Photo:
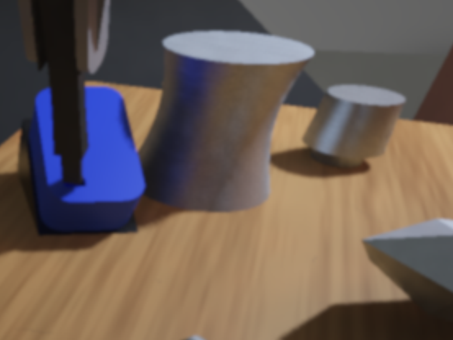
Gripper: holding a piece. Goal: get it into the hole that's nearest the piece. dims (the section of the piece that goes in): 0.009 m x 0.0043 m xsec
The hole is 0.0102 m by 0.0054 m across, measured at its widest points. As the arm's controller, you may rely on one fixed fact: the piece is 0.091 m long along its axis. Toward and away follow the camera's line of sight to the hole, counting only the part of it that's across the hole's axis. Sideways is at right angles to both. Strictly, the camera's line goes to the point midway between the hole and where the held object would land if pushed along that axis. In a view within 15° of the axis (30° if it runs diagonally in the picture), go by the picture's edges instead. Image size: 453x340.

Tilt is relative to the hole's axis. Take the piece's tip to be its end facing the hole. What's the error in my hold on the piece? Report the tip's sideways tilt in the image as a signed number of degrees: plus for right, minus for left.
14°

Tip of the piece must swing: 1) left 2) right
1

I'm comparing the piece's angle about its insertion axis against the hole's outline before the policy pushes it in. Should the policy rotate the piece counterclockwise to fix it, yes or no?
Yes.

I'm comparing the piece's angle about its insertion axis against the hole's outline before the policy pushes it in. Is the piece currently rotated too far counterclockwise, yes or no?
No.

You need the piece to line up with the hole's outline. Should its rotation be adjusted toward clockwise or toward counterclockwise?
It should be adjusted toward counterclockwise.

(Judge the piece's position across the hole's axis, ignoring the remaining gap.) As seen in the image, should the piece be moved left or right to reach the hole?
Right

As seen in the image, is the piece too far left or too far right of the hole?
Too far left
